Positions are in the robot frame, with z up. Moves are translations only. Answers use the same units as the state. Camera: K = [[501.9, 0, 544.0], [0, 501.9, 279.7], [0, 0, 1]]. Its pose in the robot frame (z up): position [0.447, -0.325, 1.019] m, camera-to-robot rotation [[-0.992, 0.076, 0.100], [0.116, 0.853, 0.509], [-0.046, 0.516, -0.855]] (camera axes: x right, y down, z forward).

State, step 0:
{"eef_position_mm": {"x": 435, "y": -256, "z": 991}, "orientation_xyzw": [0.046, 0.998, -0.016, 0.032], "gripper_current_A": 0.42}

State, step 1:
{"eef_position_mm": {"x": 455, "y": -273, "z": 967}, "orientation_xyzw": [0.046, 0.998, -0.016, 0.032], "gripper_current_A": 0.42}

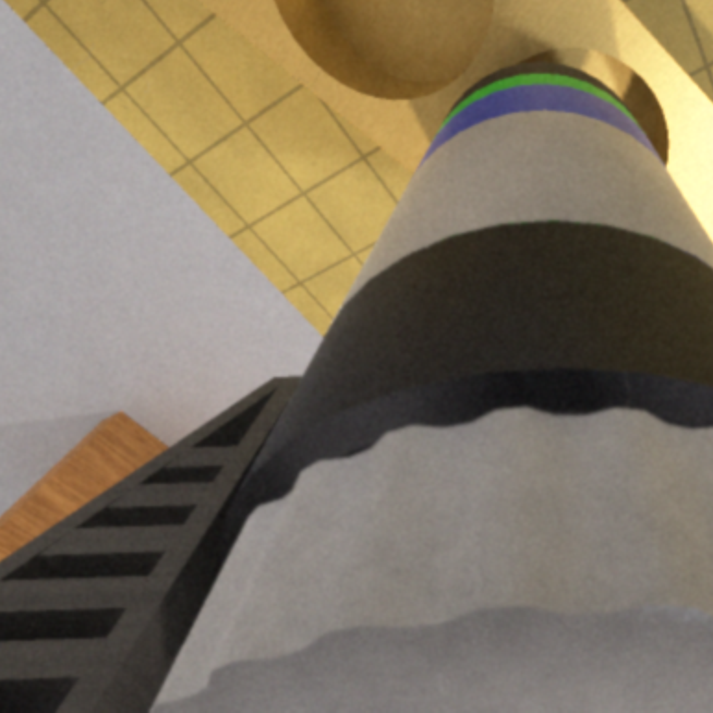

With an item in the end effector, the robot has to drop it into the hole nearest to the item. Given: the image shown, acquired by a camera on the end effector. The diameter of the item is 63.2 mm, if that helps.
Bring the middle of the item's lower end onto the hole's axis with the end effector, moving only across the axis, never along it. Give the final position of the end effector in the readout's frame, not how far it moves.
{"x": 446, "y": -273, "z": 967}
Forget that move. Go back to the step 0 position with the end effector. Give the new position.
{"x": 435, "y": -256, "z": 991}
